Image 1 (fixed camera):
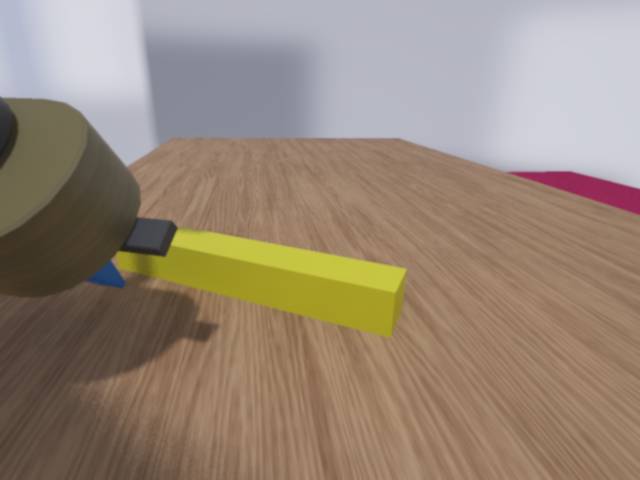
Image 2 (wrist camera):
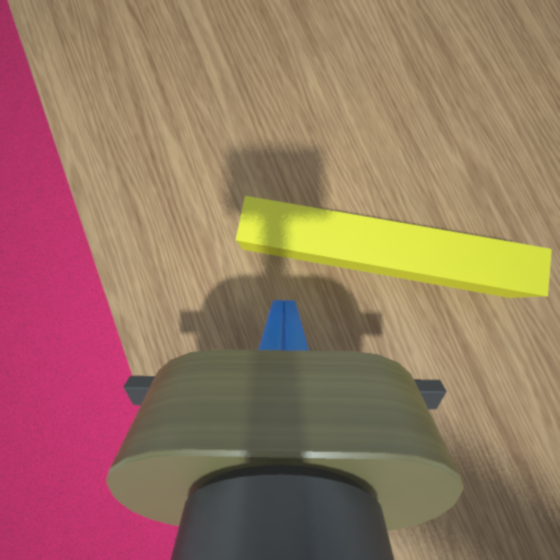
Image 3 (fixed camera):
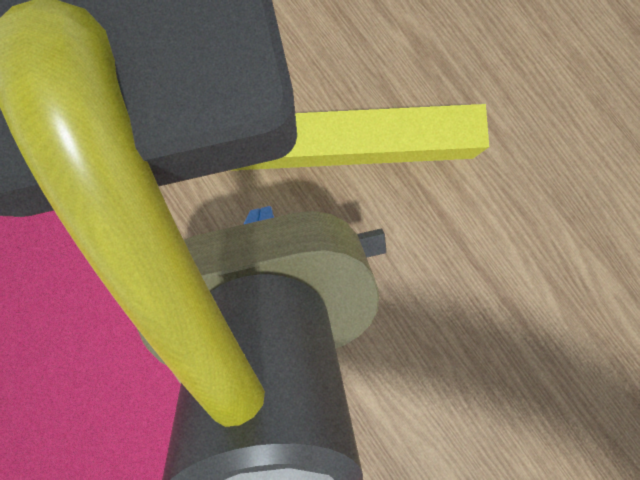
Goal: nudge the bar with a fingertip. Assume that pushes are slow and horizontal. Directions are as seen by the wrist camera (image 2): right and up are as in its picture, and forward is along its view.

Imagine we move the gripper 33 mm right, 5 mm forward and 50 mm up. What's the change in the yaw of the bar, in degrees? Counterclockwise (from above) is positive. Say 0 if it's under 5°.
-17

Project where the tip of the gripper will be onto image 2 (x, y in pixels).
(338, 220)

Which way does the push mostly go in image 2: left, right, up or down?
up

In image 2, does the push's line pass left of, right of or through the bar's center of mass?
Left of it
